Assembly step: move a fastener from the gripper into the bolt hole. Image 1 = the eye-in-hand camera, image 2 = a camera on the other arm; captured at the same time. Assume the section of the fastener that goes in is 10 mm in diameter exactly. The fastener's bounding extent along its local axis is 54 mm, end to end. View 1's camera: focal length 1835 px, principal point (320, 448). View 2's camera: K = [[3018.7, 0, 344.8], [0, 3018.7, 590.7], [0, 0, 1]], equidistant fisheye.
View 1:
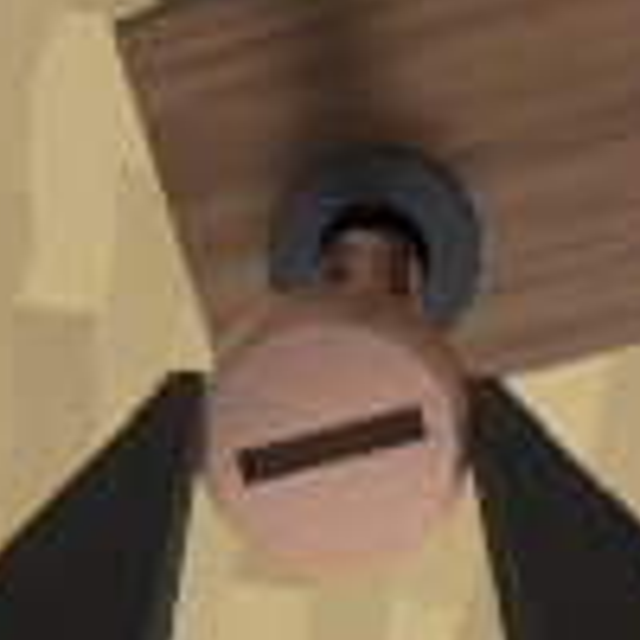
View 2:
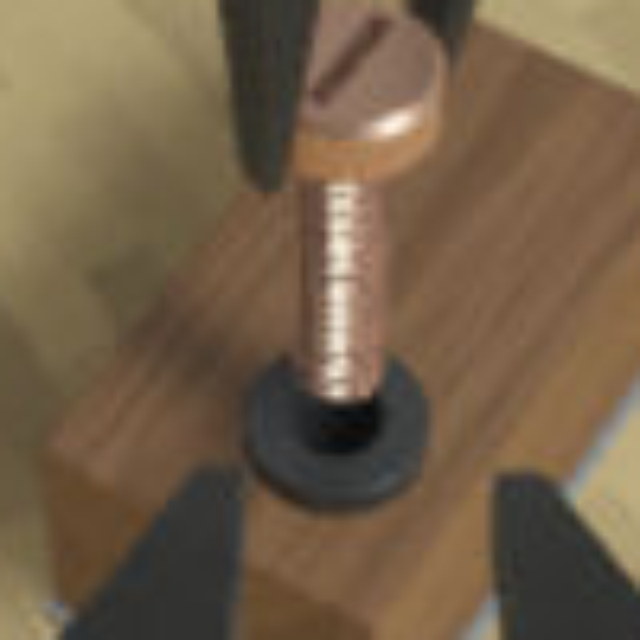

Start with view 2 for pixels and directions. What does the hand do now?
It's lined up and straight, so guide it straight in.
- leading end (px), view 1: (369, 278)
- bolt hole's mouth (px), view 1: (372, 258)
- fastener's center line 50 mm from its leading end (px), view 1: (334, 430)
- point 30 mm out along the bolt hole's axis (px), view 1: (355, 328)
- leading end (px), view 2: (339, 367)
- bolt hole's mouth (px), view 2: (337, 416)
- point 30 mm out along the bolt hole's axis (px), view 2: (341, 260)
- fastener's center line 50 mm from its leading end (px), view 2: (348, 82)
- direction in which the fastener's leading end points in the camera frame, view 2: [-0.02, 0.50, 0.86]
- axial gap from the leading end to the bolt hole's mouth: 9.7 mm
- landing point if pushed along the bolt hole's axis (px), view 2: (338, 415)
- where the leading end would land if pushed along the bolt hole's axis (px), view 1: (374, 258)
